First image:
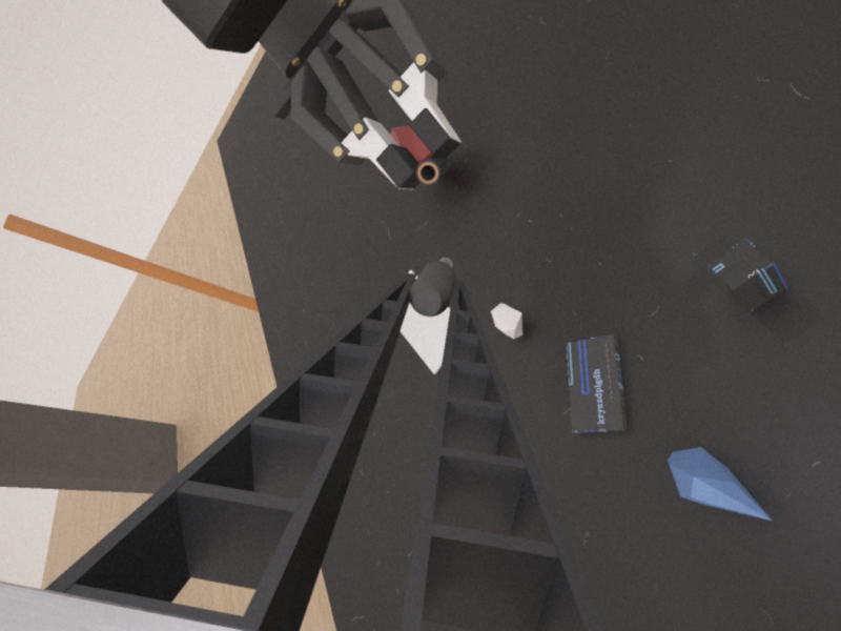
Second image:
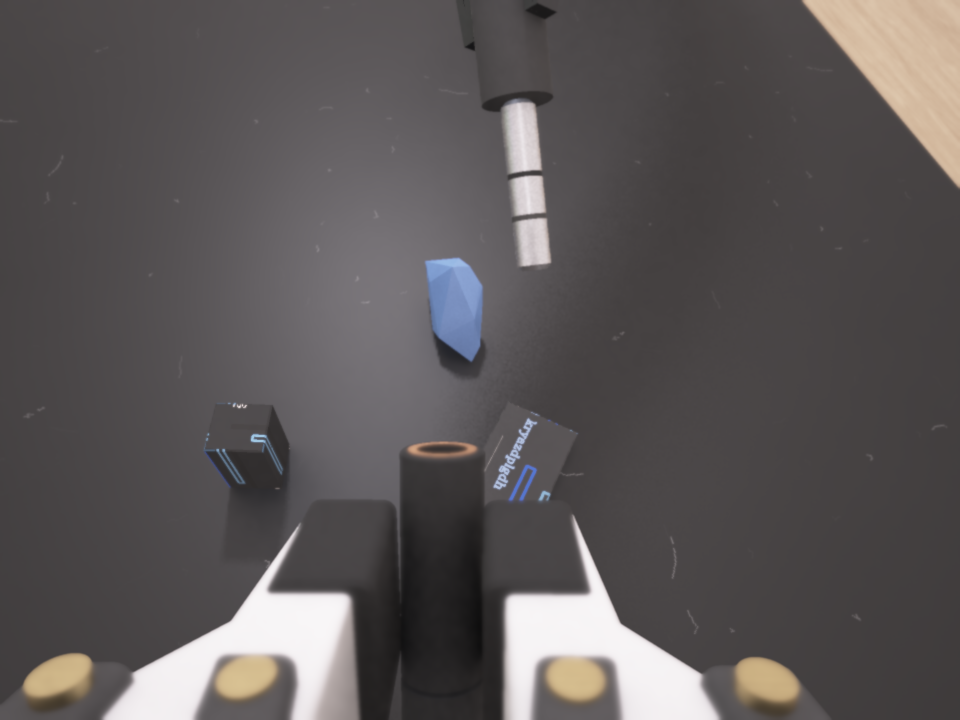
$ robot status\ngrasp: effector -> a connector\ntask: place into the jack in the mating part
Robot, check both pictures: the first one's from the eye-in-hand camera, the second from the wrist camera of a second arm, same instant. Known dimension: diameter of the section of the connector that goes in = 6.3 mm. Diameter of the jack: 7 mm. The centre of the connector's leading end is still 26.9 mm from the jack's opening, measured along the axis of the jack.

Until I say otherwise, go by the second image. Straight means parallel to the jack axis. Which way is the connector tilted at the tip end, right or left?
Right

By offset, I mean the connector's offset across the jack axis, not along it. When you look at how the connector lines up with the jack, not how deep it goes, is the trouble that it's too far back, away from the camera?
Yes

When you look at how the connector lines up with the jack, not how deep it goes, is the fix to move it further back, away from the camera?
No

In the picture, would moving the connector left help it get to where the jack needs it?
Yes

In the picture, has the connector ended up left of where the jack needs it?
No

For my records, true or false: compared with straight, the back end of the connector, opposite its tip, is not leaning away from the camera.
True

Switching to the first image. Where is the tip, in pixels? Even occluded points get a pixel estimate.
(445, 264)

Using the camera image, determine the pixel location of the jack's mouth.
(428, 172)

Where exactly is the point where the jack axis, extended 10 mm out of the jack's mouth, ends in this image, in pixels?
(424, 175)

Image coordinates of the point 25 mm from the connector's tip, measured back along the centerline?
(439, 275)

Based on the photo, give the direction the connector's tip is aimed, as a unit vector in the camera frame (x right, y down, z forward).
[0.13, -0.27, 0.95]

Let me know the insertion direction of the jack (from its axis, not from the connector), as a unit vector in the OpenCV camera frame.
[0.17, -0.40, 0.90]

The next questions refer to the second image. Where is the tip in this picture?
(534, 270)

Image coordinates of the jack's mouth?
(442, 449)

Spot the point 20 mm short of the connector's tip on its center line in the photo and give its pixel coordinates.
(523, 159)

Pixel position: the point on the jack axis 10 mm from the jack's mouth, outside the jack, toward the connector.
(442, 375)

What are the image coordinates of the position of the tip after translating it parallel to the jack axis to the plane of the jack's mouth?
(533, 413)

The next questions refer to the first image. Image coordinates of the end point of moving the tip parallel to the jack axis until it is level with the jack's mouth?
(452, 248)

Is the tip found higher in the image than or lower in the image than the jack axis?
lower

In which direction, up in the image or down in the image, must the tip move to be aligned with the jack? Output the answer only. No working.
up

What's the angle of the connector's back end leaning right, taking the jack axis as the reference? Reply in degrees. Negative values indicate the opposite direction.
2

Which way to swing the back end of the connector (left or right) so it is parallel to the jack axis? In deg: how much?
2 deg left
